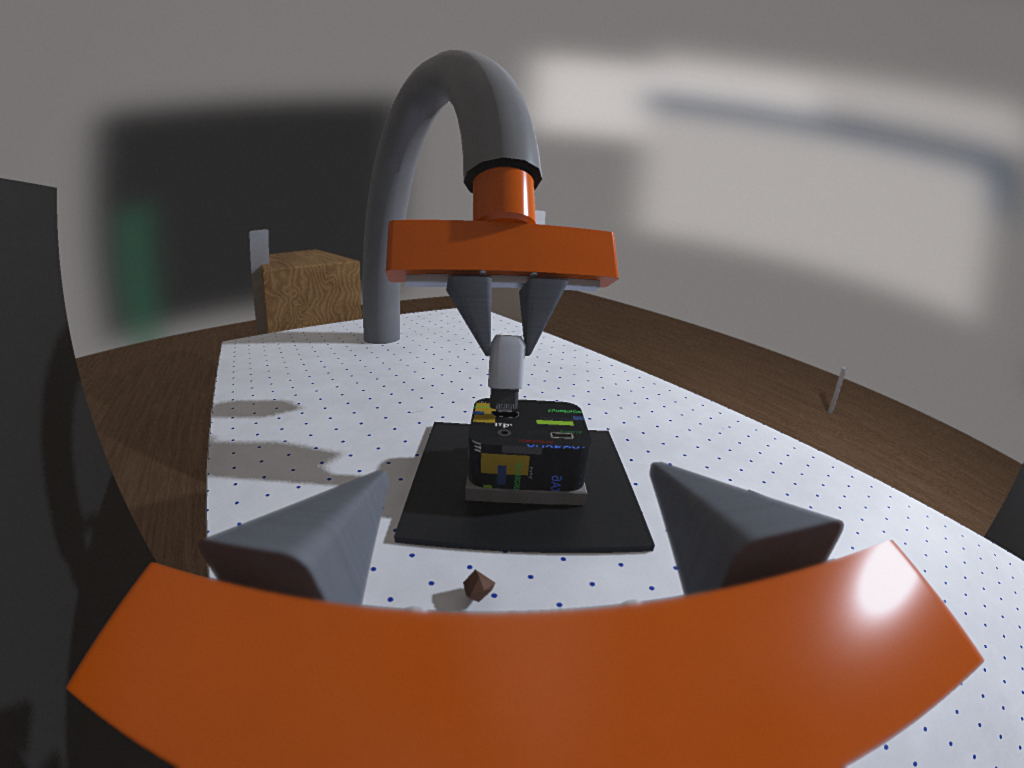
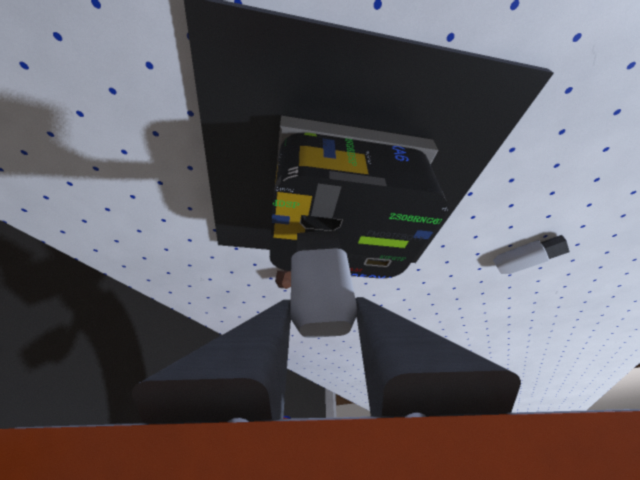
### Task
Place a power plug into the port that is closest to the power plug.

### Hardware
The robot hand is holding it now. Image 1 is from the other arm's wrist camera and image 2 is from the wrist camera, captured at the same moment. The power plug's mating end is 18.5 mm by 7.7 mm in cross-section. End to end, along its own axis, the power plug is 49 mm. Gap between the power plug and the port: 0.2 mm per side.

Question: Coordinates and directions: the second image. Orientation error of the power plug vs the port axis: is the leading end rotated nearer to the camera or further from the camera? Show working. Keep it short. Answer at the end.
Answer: If it were straight, the power plug would be seen about 49° from end-on
It's seen about 38° from end-on
Its tail end leans 49 - 38 = 11° nearer to the camera, so its leading end points further from the camera
Answer: further
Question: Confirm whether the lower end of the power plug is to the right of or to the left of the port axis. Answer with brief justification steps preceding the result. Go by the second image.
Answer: Leading end at (317, 238), port at (320, 223)
Gap along the axis ≈ 6.2 mm
Pushed straight in, it lands at (317, 228)
Its miss has a component of 3.5 px to the left
Scale that way ≈ 2.12 px/mm
Offset = 3.5 / 2.12 = 1.7 mm
Answer: left
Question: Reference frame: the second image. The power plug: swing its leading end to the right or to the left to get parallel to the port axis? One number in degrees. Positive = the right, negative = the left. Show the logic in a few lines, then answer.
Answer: Leading end at (317, 238)
30 mm back along its center line: (321, 286)
If it were straight, that would be at (318, 295)
The difference has a component of 3.3 px to the right
At about 2.57 px/mm, that's 3.3 / 2.57 = 1.3 mm
Its tail end leans asin(1.3 / 30) = 2° that way, so its leading end points to the left
Answer: +2
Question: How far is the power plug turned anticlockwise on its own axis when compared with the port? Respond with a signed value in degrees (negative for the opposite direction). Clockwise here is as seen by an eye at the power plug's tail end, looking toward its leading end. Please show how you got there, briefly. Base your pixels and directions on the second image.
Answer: Across its leading end, its midline runs from (297, 239) to (337, 236)
Matched to the port, that would run from (297, 236) to (336, 239)
So it's rolled about 11° anticlockwise
Answer: +11
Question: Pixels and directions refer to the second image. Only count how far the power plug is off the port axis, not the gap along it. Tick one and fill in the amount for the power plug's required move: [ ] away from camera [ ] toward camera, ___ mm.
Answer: Toward camera, 3.1 mm
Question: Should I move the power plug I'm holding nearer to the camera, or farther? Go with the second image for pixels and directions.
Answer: I should move it nearer.
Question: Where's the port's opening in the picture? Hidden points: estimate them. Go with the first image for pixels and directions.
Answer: (505, 414)
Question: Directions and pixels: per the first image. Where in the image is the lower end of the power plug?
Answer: (503, 408)
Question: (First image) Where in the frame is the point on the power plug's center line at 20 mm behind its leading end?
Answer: (505, 379)
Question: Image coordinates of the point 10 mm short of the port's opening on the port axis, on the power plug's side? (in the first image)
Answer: (505, 401)
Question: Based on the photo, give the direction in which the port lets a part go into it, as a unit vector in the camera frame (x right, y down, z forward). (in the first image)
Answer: [-0.06, 0.92, 0.39]
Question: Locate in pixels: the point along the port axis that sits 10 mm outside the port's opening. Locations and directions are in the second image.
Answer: (321, 239)
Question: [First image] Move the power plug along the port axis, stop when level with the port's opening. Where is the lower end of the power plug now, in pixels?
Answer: (503, 416)
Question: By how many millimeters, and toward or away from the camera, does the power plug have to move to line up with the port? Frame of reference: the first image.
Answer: 3.4 mm away from the camera.
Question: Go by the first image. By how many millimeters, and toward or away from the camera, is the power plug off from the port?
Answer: 3.4 mm toward the camera.
